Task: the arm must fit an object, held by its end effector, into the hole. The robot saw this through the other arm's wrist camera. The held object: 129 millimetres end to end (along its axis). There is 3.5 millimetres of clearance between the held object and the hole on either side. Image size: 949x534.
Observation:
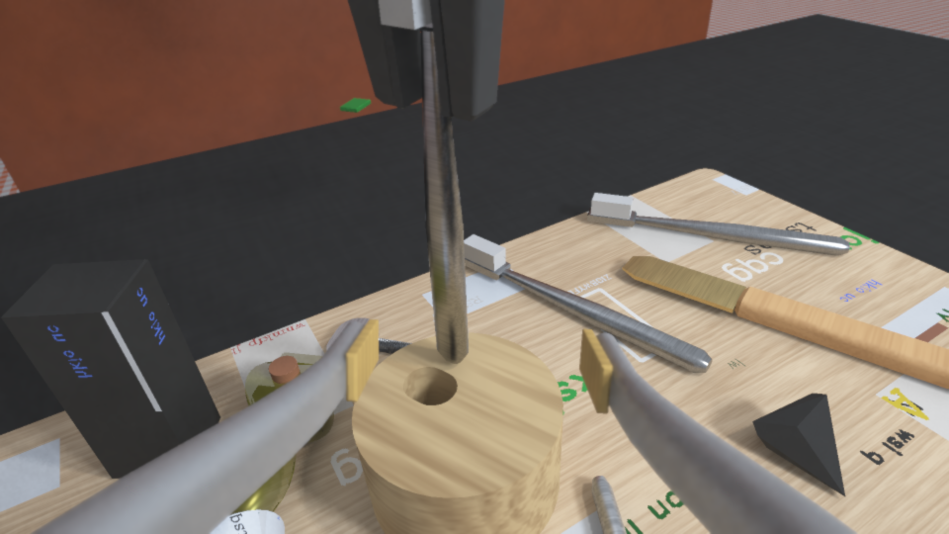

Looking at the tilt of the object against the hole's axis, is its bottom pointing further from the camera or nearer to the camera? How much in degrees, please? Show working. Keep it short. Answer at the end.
If it were straight, the object would be seen about 46° from end-on
It's seen about 45° from end-on
Its top leans 46 - 45 = 1° nearer to the camera, so its bottom points further from the camera
=> 1 degree further

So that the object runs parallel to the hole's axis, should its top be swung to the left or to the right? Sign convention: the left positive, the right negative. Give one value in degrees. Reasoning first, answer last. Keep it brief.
Bottom at (453, 357)
50 mm back along its center line: (444, 229)
If it were straight, that would be at (439, 227)
The difference has a component of 4.2 px to the right
At about 3.6 px/mm, that's 4.2 / 3.6 = 1.2 mm
Its top leans asin(1.2 / 50) = 1° that way, so its bottom points to the left
=> 1

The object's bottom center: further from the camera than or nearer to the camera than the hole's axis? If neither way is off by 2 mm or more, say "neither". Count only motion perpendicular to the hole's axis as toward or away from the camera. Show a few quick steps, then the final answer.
Bottom at (453, 357), hole at (430, 385)
Gap along the axis ≈ 2.3 mm
Pushed straight in, it lands at (453, 362)
Its miss has a component of 19.7 px further from the camera
Scale that way ≈ 2.24 px/mm
Offset = 19.7 / 2.24 = 8.8 mm
=> Further

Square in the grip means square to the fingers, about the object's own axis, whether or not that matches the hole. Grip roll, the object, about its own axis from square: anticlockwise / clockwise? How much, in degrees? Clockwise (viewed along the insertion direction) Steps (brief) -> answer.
Across its bottom, its midline runs from (445, 353) to (461, 361)
Square in the fingers, that would run from (445, 353) to (461, 361)
So it's rolled about 0°
=> 0 degrees
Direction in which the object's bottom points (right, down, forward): [0.03, 0.80, 0.60]
